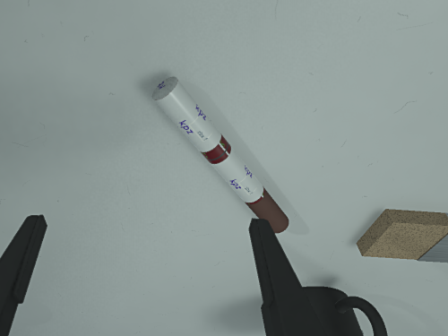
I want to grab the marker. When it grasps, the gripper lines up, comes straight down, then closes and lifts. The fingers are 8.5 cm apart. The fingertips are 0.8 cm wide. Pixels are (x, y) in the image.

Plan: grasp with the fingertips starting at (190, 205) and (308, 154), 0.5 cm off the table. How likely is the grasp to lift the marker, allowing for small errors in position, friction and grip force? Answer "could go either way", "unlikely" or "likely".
likely
